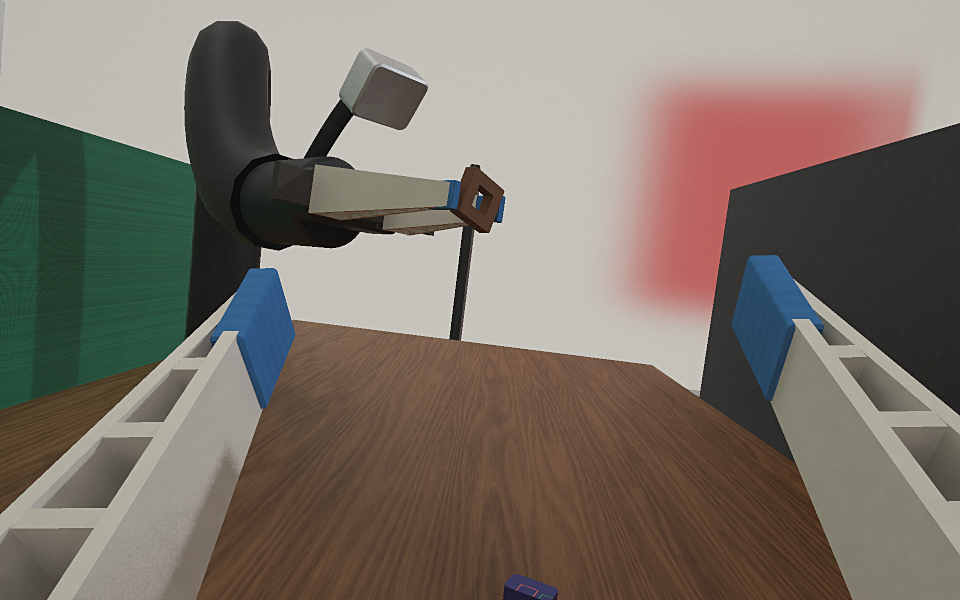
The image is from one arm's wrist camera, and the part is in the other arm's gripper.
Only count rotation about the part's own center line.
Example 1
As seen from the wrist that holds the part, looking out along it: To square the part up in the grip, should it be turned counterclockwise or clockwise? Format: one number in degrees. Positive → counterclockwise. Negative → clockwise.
-17

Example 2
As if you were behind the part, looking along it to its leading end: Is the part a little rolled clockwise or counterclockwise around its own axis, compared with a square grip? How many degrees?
counterclockwise, 17°
